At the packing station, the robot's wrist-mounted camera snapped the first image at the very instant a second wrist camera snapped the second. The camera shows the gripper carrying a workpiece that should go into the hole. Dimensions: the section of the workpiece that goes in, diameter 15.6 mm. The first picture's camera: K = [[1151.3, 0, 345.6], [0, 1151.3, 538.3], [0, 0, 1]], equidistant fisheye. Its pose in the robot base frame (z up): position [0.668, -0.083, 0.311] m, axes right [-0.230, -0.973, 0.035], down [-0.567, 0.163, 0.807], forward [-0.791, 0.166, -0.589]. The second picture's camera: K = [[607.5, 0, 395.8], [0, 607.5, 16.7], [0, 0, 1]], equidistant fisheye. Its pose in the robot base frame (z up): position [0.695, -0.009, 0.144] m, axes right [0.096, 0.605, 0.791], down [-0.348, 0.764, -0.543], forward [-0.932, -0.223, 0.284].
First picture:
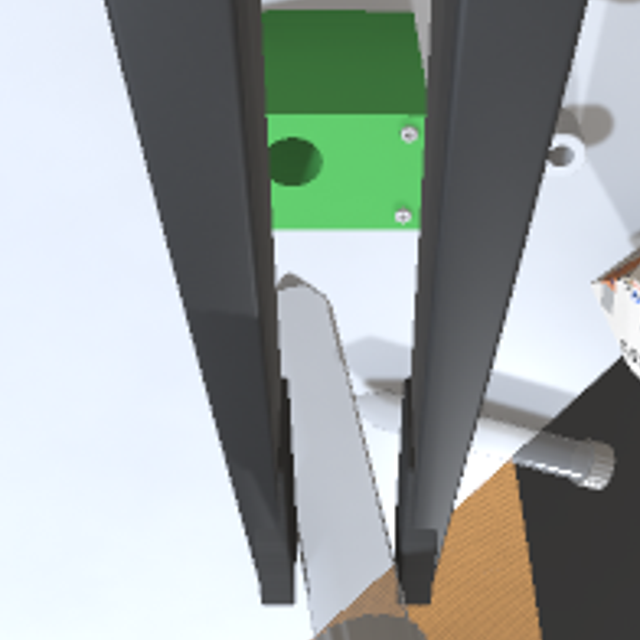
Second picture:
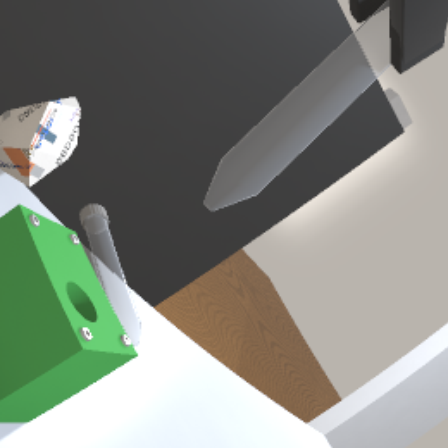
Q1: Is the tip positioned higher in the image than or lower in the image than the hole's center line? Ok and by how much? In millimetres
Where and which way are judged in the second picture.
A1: Higher, 2.6 mm
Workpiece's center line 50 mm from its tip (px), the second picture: (321, 97)
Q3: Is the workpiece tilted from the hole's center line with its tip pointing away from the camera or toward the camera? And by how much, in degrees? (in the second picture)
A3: Away, 4 degrees
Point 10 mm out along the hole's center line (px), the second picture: (103, 287)
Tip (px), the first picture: (289, 280)
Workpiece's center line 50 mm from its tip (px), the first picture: (319, 426)
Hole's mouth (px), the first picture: (292, 162)
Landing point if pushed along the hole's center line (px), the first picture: (289, 136)
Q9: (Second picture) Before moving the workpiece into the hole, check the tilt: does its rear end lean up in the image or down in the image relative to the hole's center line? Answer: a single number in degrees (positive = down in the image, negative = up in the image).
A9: -9
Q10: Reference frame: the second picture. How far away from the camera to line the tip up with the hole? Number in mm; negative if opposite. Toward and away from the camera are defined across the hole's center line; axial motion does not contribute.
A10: 7.9
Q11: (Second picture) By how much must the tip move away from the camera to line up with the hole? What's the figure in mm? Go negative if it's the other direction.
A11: 7.9
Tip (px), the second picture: (207, 206)
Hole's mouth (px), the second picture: (81, 301)
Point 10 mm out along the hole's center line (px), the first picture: (292, 184)
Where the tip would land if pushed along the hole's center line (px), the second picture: (69, 300)
